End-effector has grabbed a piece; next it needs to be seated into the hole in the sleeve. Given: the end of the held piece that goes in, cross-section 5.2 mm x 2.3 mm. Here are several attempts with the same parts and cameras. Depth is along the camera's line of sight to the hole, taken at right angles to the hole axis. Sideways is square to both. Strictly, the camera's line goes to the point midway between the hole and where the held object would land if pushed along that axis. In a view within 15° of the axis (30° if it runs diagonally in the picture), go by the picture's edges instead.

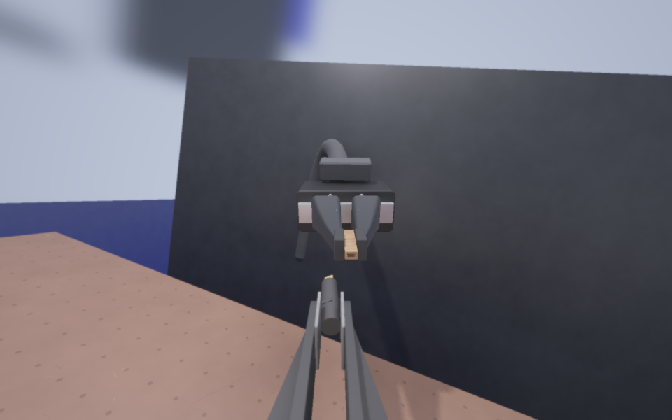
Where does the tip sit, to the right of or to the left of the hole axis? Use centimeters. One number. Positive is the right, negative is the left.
-1.5

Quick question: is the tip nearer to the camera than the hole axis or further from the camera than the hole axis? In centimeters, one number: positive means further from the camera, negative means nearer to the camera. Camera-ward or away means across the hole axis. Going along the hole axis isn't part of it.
-0.1
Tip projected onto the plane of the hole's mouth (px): x=330, y=254
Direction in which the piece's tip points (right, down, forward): [-0.05, -0.23, 0.97]

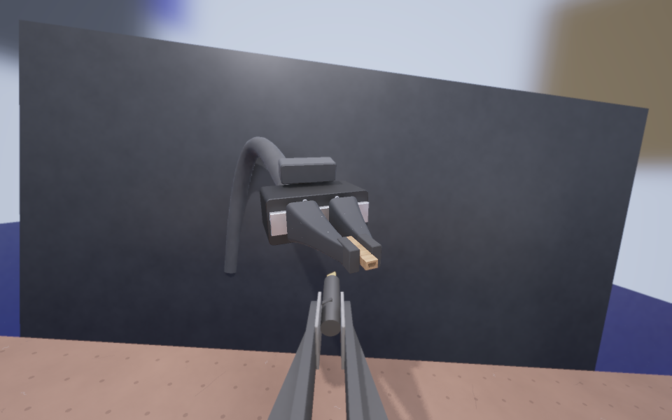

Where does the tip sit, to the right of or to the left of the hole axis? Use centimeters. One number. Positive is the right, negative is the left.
-2.3

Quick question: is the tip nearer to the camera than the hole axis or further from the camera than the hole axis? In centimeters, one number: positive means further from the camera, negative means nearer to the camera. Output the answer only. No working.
-2.0
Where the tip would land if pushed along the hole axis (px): x=329, y=270
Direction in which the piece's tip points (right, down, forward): [0.00, -0.30, 0.96]

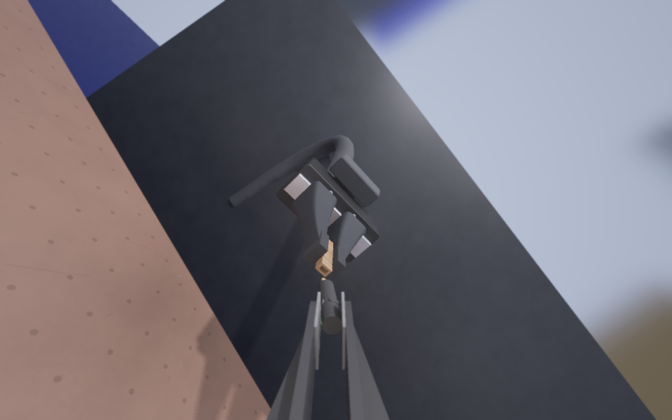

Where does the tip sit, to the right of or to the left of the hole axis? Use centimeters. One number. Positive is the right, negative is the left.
0.2

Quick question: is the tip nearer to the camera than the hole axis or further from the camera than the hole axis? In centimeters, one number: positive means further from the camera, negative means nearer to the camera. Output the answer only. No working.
0.1
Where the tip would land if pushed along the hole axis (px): x=325, y=271
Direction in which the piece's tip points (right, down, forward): [-0.12, -0.18, 0.98]

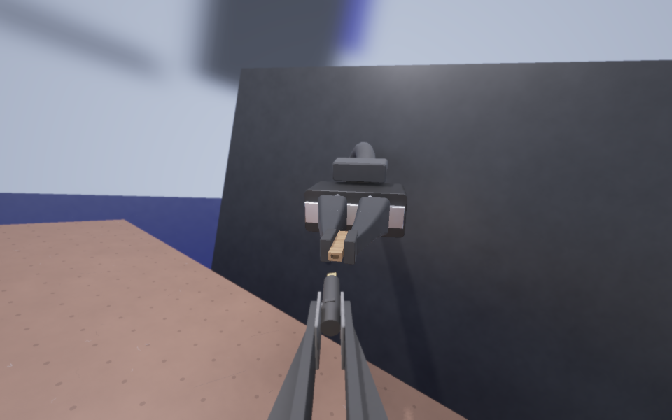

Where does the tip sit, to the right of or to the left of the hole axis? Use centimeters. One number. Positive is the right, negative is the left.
0.3

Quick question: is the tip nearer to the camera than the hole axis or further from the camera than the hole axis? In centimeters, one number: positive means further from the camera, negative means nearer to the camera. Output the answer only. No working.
0.1
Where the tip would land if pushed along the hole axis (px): x=337, y=260
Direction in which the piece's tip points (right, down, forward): [0.00, -0.30, 0.96]
